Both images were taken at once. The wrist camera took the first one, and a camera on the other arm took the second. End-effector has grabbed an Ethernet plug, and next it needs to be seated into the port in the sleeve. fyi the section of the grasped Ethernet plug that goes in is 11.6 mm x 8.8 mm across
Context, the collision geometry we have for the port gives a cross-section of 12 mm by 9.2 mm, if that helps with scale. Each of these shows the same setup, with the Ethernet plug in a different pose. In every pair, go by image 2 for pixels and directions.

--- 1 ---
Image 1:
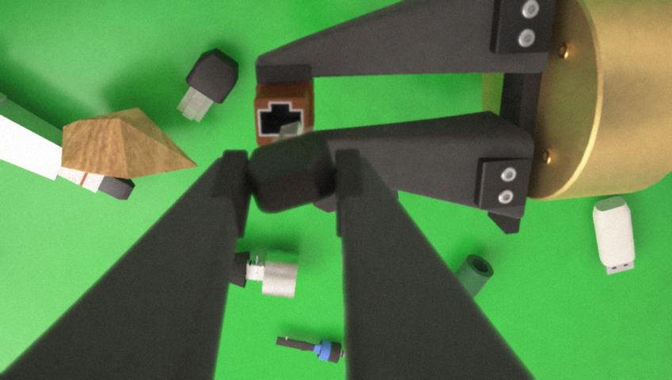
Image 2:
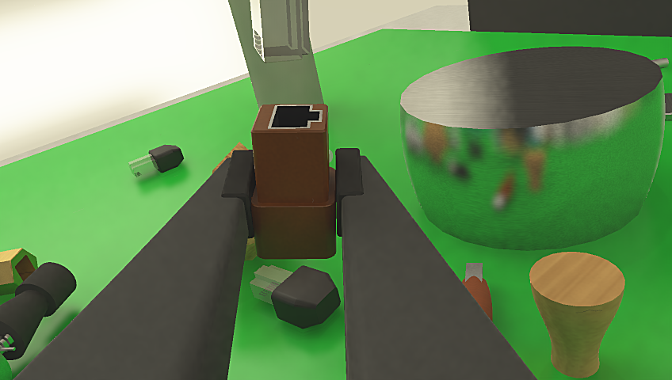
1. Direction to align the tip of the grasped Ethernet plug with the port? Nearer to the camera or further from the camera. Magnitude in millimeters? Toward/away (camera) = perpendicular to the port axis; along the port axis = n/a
further, 5.3 mm

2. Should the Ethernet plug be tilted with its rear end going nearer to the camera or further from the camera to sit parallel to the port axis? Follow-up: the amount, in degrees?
0 deg

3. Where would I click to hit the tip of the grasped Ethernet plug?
[277, 53]

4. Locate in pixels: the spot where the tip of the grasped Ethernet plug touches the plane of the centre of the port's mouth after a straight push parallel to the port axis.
[282, 126]

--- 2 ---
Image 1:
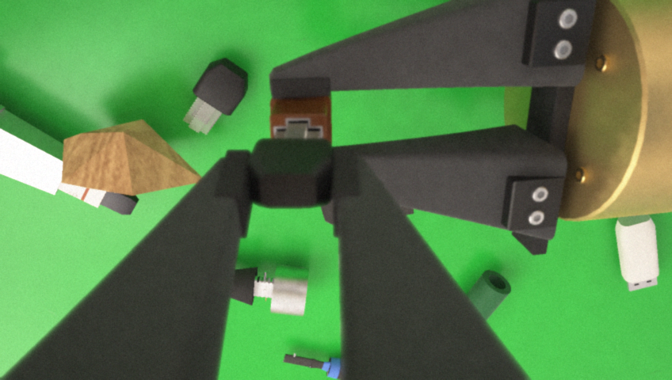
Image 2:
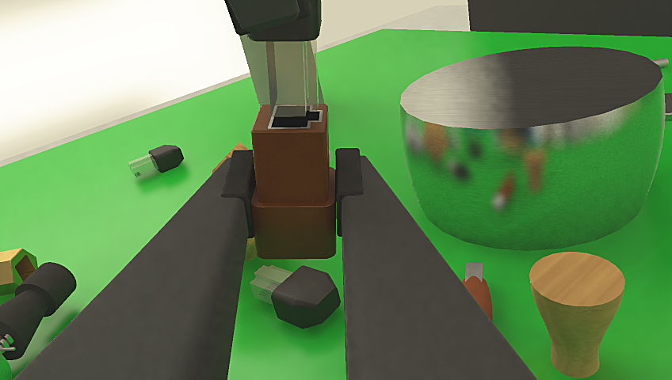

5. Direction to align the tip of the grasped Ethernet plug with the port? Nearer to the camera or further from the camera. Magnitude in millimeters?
0.0 mm

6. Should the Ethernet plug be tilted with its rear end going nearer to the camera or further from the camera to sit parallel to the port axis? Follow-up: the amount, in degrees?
nearer, 1 deg

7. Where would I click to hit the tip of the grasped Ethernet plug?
[290, 107]

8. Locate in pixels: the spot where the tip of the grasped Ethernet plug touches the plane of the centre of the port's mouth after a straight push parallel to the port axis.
[291, 116]

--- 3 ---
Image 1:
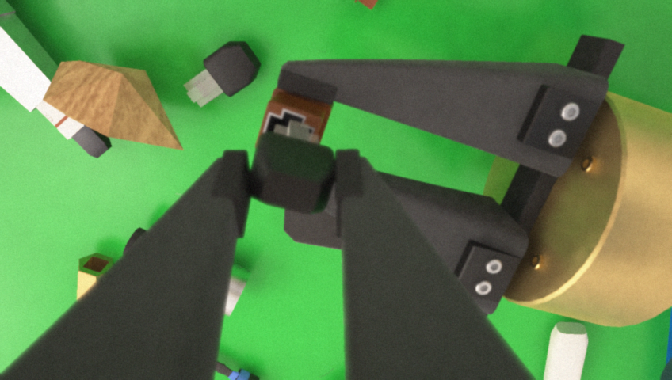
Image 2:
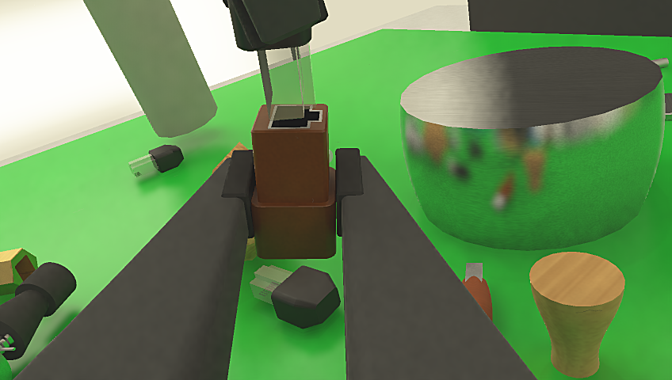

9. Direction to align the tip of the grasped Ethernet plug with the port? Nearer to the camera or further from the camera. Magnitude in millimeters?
further, 2.4 mm

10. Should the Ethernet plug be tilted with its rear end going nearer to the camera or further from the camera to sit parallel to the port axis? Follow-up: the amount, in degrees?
further, 7 deg

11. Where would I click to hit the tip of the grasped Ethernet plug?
[287, 105]

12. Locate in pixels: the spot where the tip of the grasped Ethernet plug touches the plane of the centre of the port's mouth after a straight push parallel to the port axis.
[288, 120]

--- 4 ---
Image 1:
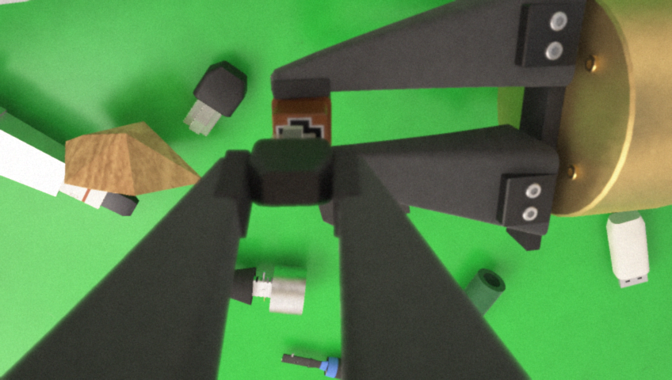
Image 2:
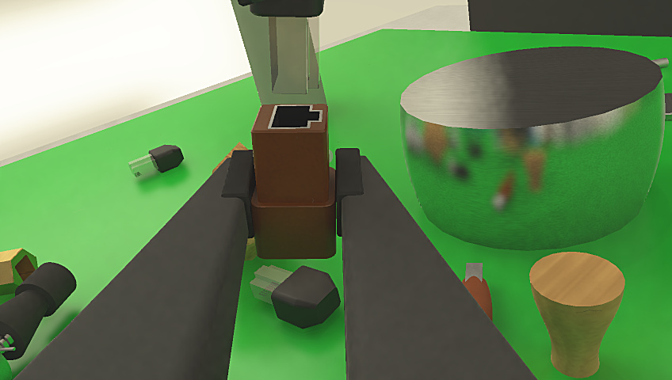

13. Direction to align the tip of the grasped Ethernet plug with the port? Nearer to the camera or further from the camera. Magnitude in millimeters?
nearer, 1.5 mm

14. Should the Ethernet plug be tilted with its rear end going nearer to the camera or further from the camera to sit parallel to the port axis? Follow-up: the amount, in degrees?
further, 2 deg

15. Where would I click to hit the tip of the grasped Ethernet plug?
[291, 84]

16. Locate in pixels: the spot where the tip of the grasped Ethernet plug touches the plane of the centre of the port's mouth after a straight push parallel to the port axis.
[293, 113]

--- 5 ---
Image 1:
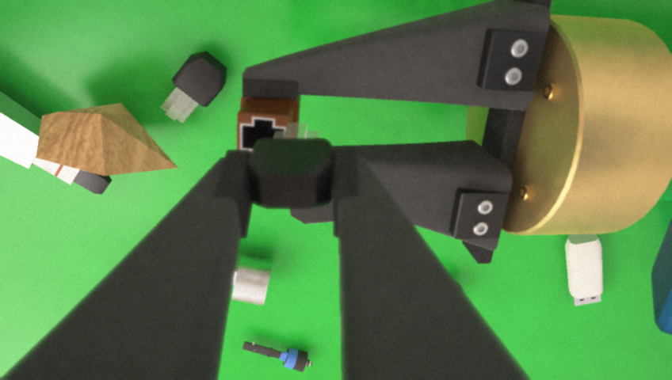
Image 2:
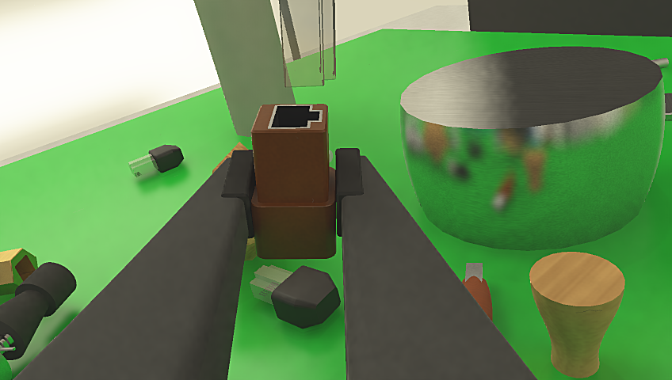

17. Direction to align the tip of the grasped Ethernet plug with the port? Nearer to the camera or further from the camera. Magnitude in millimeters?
further, 10.9 mm

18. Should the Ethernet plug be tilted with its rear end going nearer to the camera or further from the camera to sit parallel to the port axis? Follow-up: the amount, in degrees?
0 deg

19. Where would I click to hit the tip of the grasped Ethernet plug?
[303, 77]

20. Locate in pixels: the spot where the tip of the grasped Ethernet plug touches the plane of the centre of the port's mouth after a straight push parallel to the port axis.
[306, 137]

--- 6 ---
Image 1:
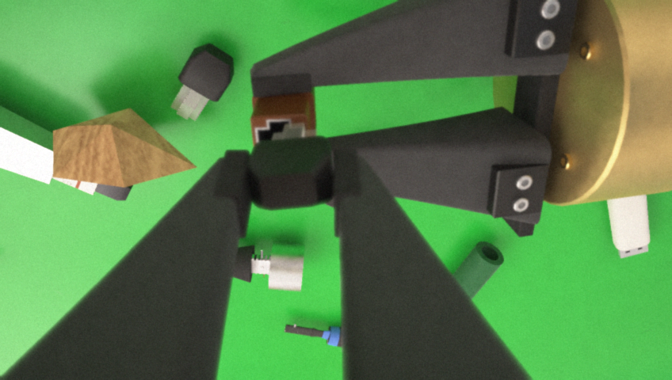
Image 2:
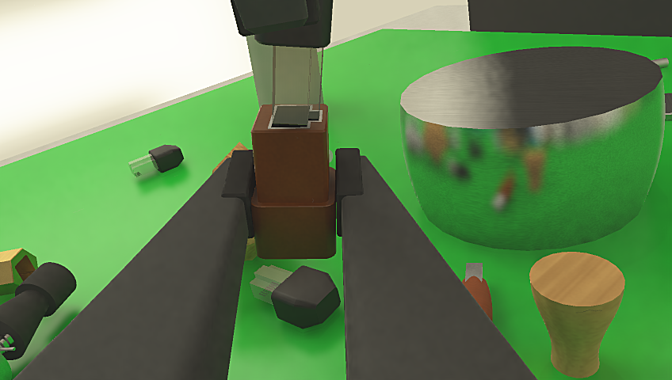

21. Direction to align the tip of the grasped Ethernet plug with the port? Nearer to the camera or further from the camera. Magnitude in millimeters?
further, 4.6 mm

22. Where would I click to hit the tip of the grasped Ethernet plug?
[290, 113]

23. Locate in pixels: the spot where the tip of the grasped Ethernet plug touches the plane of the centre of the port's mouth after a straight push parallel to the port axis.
[291, 124]
